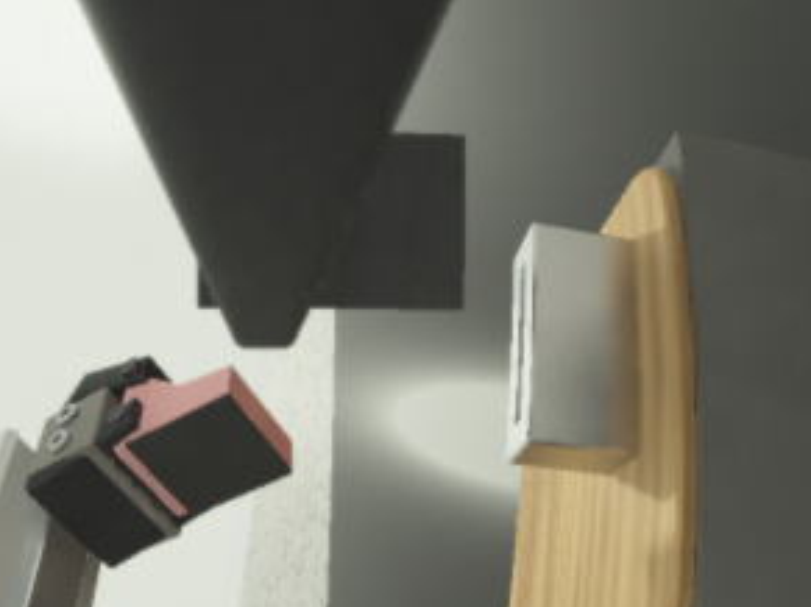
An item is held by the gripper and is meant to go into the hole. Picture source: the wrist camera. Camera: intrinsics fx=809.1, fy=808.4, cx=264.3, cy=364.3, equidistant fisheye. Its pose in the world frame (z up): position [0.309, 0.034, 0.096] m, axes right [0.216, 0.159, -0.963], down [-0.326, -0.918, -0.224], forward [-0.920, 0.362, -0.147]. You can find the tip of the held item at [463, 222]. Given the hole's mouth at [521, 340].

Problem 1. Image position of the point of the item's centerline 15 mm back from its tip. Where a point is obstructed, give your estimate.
[355, 220]
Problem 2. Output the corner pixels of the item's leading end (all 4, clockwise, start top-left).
[461, 137], [465, 135], [464, 310], [459, 308]
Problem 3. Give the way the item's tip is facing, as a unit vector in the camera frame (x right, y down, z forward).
[1.00, 0.00, 0.00]
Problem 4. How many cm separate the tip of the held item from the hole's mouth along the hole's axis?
1.1 cm
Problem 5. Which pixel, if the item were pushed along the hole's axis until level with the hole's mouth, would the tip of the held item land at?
[537, 234]
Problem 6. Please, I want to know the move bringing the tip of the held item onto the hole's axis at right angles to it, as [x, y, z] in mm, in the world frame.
[-7.5, -12.8, -1.9]
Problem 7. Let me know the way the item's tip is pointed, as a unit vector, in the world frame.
[0.22, 0.16, -0.96]
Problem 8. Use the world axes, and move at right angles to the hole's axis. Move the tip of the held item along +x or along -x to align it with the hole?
-x
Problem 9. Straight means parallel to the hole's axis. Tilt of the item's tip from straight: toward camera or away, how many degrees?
Away, 6°
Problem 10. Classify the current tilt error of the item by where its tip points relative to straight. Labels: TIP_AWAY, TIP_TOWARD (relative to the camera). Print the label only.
TIP_AWAY
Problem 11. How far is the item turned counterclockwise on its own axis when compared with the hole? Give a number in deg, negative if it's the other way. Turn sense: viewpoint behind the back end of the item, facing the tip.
-31
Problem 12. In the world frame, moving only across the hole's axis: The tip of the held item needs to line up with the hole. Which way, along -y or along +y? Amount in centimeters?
-y, 1.3 cm
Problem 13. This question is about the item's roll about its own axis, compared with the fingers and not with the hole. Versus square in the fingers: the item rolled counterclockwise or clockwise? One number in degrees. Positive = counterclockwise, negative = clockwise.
-31
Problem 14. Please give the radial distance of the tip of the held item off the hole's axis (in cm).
1.5 cm
